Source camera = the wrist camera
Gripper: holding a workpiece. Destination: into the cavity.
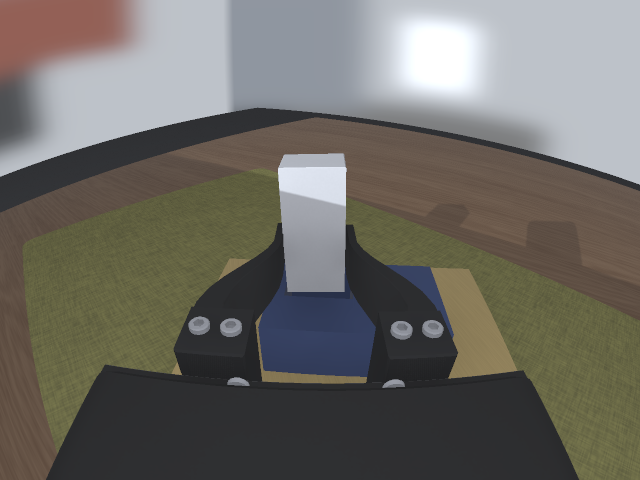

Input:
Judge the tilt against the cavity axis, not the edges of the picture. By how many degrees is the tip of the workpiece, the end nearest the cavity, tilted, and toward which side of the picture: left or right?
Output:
2° to the right
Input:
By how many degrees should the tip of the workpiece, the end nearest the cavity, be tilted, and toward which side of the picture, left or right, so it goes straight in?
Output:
2° to the left
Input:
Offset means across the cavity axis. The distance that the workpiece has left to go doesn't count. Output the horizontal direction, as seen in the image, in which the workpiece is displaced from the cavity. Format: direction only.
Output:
left
